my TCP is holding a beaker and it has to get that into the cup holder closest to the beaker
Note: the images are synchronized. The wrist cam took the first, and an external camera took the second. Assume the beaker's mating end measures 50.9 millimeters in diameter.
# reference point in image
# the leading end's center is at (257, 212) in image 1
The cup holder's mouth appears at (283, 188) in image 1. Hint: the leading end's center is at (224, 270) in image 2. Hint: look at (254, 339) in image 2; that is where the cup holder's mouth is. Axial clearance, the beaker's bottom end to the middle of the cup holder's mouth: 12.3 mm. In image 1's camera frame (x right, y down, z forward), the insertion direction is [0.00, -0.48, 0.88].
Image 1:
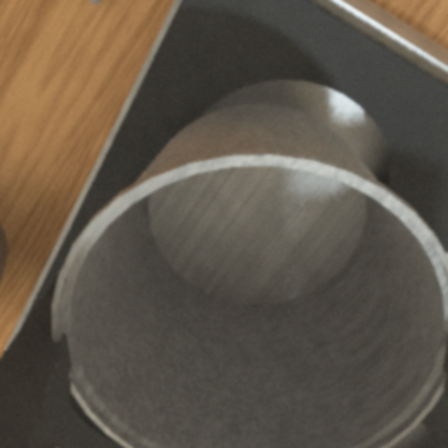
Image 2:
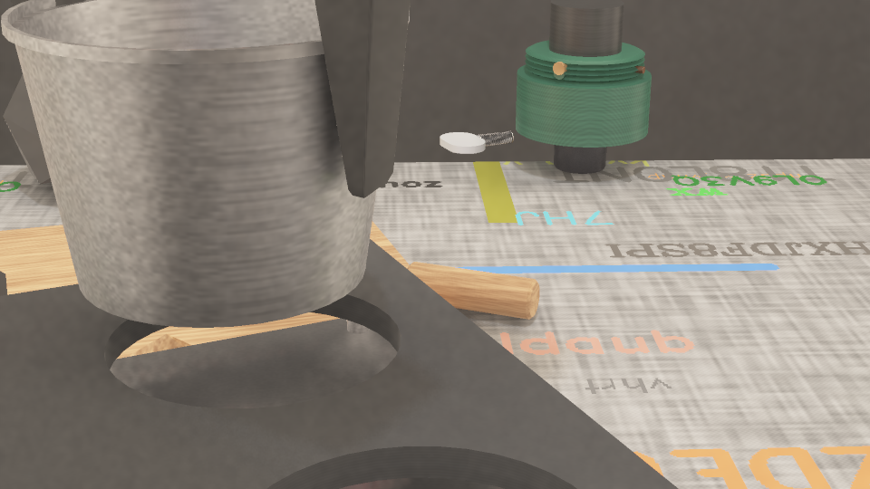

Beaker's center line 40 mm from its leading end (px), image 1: (257, 319)
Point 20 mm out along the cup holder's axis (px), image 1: (286, 227)
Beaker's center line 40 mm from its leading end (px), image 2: (212, 51)
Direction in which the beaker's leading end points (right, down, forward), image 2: [-0.01, 0.94, 0.35]
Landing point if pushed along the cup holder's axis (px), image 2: (227, 332)
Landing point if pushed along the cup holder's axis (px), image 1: (257, 189)
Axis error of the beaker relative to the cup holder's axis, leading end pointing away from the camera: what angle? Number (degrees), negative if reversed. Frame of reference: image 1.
0
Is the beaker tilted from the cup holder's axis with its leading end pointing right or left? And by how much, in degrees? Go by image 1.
0 degrees
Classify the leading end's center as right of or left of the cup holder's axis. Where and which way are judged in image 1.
Left
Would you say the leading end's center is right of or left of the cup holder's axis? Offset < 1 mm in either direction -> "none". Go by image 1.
Left
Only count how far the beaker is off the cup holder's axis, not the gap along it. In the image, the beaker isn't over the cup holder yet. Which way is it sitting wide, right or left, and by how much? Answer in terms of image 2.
Left, 4.8 mm
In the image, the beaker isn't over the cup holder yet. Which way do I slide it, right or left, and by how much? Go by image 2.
Right, 4.8 mm
